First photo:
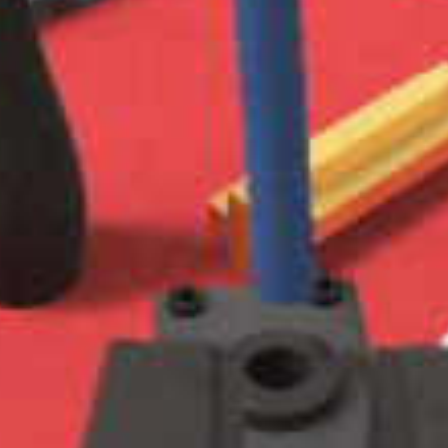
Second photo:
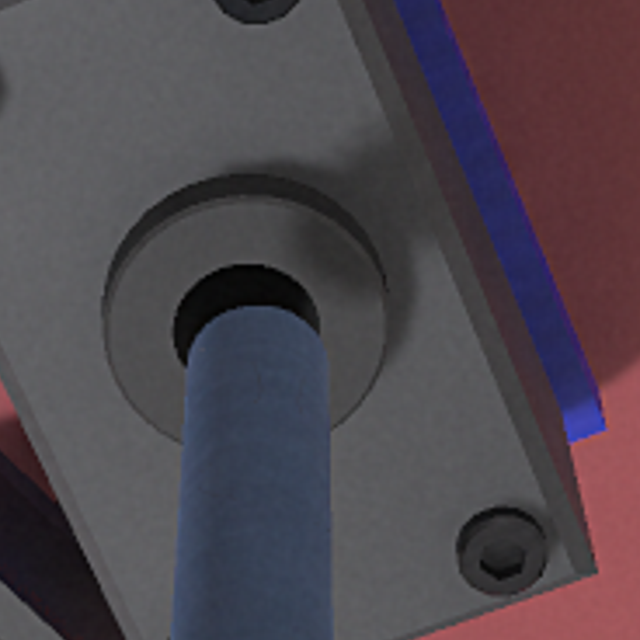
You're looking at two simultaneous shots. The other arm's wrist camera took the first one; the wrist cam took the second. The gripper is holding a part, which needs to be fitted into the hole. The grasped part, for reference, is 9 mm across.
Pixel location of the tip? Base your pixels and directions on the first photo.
(285, 286)
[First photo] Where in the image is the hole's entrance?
(278, 368)
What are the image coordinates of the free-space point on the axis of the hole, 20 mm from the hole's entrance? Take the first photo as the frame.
(275, 261)
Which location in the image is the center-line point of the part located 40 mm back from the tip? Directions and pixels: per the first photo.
(269, 50)
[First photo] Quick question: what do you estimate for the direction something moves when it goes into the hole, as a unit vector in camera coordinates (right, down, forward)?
[0.05, 0.82, 0.58]
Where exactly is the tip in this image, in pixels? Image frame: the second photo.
(257, 369)
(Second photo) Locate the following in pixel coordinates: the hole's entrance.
(246, 331)
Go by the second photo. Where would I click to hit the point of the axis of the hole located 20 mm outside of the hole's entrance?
(253, 463)
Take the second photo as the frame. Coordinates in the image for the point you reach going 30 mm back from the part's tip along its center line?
(252, 597)
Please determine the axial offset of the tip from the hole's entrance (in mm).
13.0 mm
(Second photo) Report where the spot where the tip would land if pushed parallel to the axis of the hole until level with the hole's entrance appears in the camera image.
(252, 287)
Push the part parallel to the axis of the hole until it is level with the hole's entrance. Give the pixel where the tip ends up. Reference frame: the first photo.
(286, 355)
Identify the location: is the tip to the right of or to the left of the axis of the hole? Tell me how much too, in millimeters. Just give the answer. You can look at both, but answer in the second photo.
Right, 0.6 mm
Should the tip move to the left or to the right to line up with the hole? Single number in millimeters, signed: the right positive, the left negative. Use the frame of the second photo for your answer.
-0.6
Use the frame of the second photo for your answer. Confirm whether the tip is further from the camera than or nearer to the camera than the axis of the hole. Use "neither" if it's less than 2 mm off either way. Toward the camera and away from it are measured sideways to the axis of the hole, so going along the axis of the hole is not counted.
Nearer
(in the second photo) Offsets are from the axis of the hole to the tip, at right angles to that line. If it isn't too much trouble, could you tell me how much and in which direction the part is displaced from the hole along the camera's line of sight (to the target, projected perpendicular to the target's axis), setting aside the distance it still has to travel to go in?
3.2 mm toward the camera
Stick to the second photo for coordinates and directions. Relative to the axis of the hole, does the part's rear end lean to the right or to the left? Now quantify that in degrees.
Left, 2°
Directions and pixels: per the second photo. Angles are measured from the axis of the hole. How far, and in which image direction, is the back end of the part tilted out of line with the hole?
2° to the left
